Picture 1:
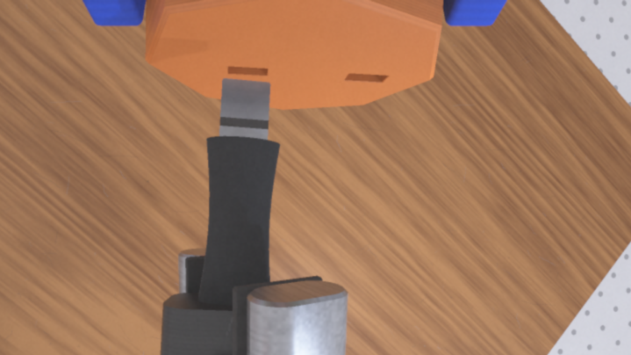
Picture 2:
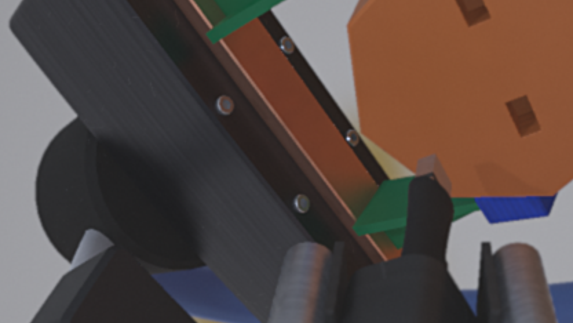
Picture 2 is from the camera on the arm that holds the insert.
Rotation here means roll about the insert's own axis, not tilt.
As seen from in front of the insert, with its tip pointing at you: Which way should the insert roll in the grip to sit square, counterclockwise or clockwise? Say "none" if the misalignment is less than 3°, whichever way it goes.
counterclockwise
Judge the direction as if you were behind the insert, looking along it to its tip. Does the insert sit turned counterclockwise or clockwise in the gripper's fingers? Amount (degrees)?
counterclockwise, 26°
